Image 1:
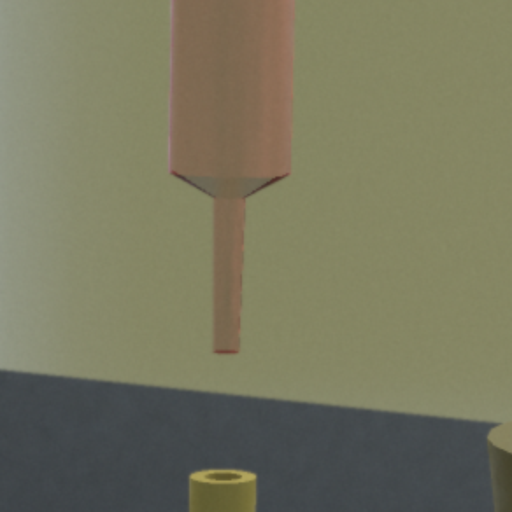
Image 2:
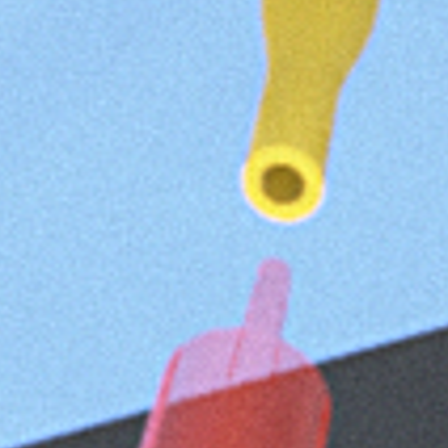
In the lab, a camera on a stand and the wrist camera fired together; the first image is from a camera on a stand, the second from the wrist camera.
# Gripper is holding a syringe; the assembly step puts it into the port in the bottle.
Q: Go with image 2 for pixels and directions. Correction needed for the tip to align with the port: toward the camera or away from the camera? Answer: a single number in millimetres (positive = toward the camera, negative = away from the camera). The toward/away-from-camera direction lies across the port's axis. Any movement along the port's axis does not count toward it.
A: 0.5
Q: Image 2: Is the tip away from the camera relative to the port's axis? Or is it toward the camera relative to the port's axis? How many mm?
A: Away, 0.5 mm
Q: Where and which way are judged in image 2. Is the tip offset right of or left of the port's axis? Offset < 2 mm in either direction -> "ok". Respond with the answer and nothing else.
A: ok
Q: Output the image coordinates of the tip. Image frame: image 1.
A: [225, 352]
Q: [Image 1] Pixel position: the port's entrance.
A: [223, 476]
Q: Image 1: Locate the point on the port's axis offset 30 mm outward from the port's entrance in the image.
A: [228, 235]
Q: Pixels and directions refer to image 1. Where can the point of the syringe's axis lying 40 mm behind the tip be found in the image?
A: [232, 25]
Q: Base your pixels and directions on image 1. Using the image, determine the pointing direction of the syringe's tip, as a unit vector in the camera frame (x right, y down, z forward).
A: [-0.03, 1.00, 0.07]
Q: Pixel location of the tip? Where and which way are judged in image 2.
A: [275, 273]
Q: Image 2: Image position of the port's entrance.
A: [282, 184]
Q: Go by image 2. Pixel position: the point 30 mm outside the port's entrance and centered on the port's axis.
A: [249, 348]
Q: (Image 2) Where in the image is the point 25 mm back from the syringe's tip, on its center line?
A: [241, 420]
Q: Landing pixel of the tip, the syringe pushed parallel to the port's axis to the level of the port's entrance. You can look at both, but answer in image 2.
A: [292, 191]
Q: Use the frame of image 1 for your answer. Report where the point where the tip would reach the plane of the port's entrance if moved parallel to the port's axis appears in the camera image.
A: [222, 478]
